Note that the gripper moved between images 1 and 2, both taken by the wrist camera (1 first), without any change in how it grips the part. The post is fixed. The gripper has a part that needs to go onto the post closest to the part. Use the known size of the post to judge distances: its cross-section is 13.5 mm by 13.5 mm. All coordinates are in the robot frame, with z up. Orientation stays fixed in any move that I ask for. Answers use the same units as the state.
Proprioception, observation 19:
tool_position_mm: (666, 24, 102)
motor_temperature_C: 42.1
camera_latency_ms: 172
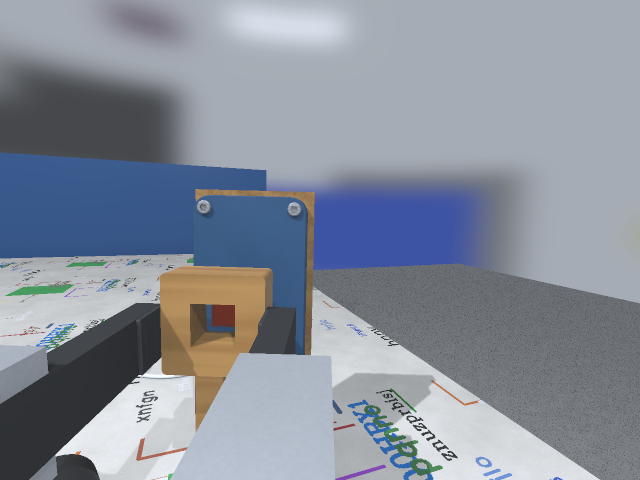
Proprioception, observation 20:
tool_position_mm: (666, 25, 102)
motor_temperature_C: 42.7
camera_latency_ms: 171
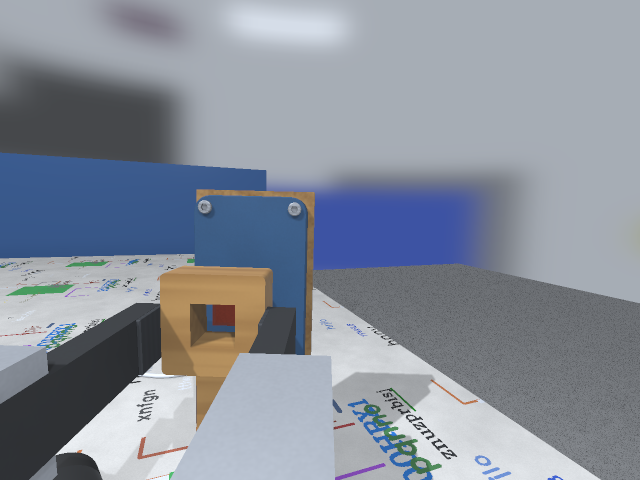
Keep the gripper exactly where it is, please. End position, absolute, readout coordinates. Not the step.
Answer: (666, 25, 102)
